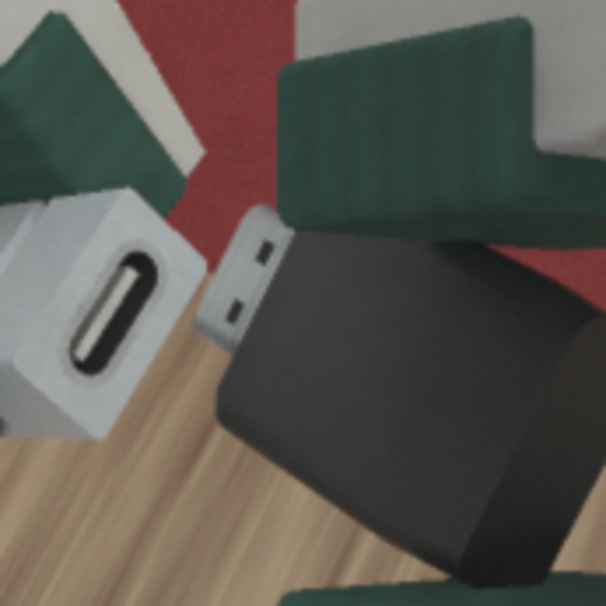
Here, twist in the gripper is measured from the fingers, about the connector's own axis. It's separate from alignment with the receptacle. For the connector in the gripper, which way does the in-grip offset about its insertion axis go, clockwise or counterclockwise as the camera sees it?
clockwise

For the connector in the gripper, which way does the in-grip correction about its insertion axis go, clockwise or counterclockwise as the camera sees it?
counterclockwise

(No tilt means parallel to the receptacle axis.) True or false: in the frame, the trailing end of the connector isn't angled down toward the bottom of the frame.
False

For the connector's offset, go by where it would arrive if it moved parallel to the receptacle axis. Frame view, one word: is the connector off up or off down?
up

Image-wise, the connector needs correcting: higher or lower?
Lower

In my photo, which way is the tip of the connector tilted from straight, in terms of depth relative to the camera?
Away from the camera

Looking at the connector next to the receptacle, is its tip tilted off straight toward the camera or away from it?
Its tip is tilted off away from the camera.

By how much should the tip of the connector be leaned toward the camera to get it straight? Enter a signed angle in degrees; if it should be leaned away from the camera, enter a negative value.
4°

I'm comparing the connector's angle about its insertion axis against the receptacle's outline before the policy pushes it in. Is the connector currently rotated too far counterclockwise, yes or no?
Yes.

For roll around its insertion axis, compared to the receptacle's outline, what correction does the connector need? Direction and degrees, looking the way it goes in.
Clockwise 19°

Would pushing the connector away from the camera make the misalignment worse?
Yes

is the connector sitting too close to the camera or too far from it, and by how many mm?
too far from the camera, 1.2 mm

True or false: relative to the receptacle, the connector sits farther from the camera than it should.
True
